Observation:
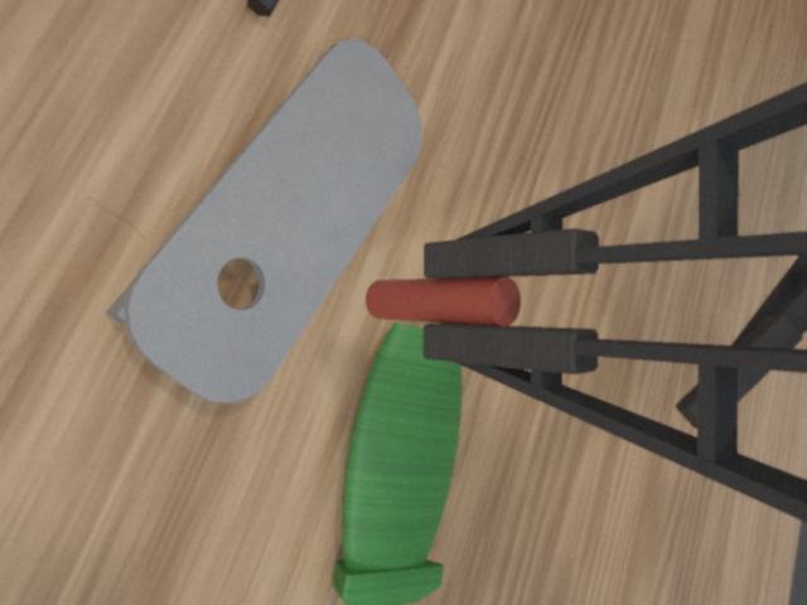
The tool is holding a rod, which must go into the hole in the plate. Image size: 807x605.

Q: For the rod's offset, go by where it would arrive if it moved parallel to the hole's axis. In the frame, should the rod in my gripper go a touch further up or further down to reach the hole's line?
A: up
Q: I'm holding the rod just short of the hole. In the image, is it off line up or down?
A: down
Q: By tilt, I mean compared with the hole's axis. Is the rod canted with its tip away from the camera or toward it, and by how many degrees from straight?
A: Tip away from the camera, 2°
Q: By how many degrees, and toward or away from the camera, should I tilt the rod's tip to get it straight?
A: 2 degrees, toward the camera.
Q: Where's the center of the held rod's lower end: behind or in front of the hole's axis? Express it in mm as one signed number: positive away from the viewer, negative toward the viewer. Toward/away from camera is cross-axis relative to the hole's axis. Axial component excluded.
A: 21
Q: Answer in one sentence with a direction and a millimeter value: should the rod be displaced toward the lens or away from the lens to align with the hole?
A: It should be displaced 21 mm toward the lens.
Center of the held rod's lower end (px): (381, 299)
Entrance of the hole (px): (241, 283)
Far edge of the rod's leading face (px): (396, 299)
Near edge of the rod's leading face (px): (365, 299)
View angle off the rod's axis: 39°
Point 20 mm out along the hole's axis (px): (295, 283)
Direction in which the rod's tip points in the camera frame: [-0.66, -0.01, 0.75]
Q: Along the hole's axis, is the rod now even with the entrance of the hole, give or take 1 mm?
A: No
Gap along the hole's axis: 20 mm
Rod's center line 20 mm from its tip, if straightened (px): (452, 301)
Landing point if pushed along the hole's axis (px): (325, 298)
